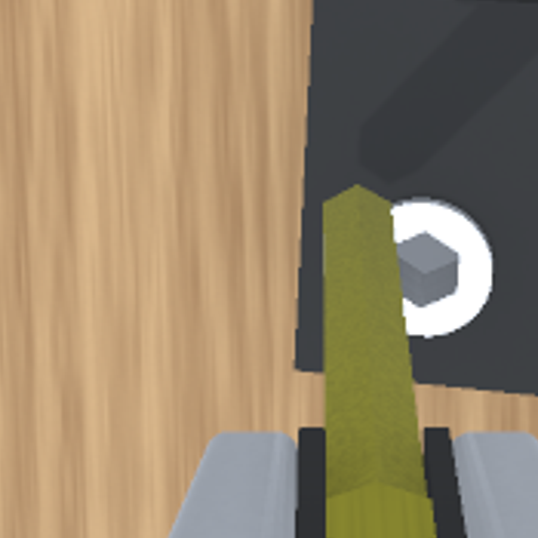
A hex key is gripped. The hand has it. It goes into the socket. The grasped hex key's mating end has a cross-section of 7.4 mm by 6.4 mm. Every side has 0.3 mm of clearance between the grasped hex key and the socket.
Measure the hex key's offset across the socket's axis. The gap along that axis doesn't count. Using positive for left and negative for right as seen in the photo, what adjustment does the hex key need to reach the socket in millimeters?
-7.2 mm

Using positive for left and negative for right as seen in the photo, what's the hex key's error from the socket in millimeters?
+7.2 mm

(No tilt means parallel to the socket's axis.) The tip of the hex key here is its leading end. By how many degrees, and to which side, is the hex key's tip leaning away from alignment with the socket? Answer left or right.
7 degrees, left

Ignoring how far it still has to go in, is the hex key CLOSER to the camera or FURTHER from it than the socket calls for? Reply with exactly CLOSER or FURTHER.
CLOSER
